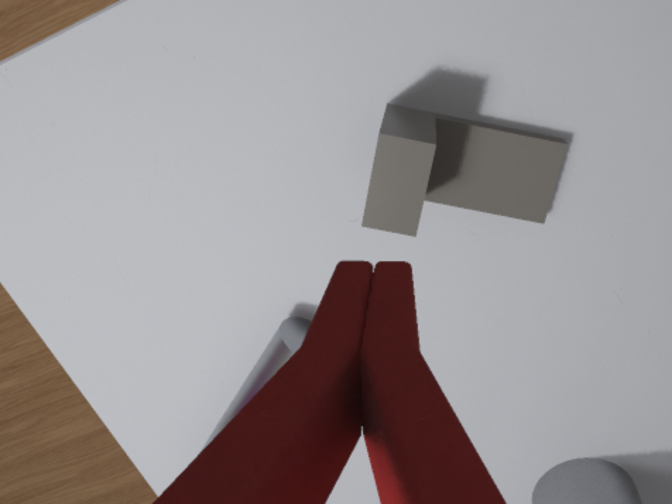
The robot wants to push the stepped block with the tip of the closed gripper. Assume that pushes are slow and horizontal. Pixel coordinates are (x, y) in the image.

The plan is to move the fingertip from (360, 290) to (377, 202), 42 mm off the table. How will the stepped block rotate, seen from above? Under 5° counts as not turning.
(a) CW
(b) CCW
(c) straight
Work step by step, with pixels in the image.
In the image, it goes mostly up.
The center of mass is at (431, 167). Projected to the push's height, it's at (431, 178).
The push's line passes left of the center of mass.
Pushing up, left of the center of mass, turns it clockwise.
Answer: a
